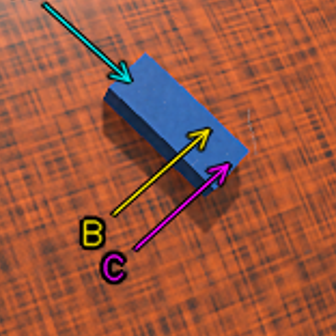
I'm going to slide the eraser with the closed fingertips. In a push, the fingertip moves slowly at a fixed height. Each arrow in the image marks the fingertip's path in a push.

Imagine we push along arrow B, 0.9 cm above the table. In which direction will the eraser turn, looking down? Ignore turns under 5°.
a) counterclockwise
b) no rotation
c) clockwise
a
